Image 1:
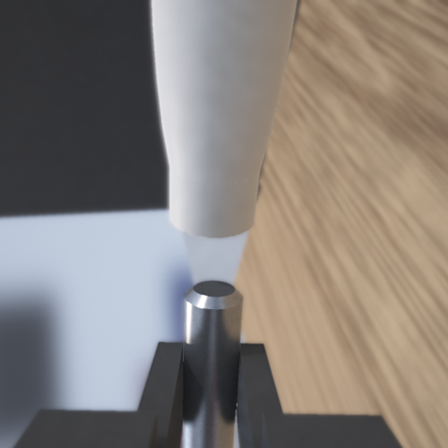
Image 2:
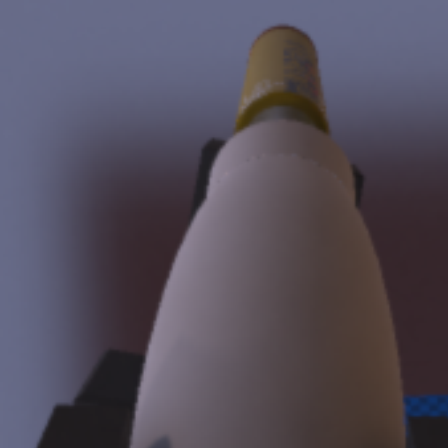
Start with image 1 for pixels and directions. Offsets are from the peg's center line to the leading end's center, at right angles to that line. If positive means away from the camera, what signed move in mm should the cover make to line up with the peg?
-5.5 mm

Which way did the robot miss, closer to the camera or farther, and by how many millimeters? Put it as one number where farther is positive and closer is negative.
+5.5 mm

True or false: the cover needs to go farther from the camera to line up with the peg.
False

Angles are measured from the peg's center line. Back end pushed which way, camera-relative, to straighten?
Away from the camera.

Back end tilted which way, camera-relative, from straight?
Toward the camera.

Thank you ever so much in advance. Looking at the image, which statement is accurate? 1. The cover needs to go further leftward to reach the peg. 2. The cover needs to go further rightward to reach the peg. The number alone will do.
2

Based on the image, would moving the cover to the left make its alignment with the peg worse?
Yes

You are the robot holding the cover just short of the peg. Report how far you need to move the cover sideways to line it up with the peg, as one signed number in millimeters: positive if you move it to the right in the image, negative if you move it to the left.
+0.9 mm
